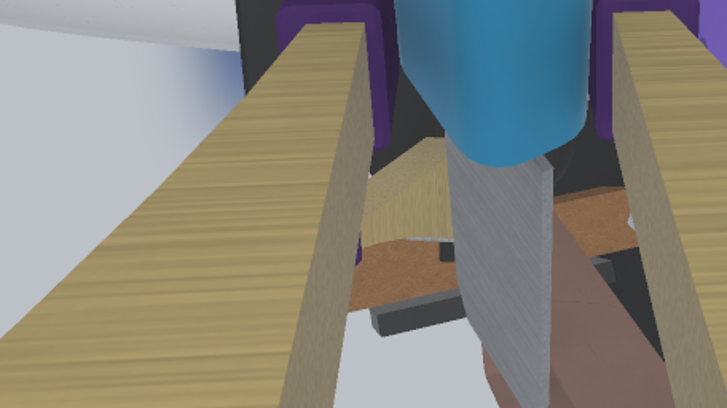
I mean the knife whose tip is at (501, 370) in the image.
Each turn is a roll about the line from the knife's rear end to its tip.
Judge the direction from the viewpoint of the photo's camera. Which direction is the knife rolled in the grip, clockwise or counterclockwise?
Counterclockwise
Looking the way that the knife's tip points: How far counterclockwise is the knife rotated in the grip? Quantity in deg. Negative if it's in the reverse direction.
+28
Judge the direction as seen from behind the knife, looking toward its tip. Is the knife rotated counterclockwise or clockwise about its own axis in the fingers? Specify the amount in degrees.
28 degrees counterclockwise
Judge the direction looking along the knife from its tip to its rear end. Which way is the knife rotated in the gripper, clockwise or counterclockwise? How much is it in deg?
28 degrees clockwise
